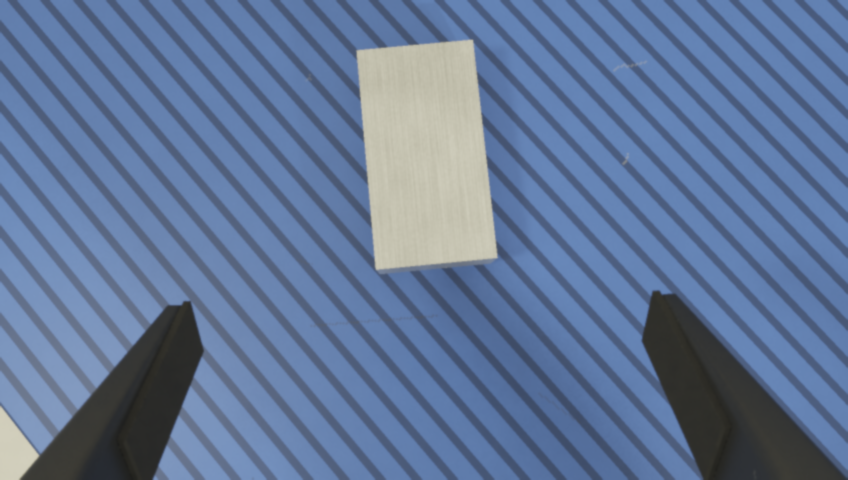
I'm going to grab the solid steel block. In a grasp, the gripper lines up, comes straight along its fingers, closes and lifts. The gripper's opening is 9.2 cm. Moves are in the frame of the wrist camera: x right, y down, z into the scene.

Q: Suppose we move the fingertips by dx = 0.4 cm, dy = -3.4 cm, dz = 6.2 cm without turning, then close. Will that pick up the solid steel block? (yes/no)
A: no

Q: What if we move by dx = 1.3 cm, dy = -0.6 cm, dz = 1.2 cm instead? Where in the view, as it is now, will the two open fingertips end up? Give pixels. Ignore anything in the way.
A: (273, 293) and (685, 284)

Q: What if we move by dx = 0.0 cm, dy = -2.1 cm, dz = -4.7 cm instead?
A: (71, 214) and (770, 199)

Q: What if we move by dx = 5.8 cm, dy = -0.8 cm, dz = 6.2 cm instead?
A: (464, 272) and (768, 265)

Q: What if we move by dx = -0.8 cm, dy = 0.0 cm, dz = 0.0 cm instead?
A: (158, 325) and (606, 315)
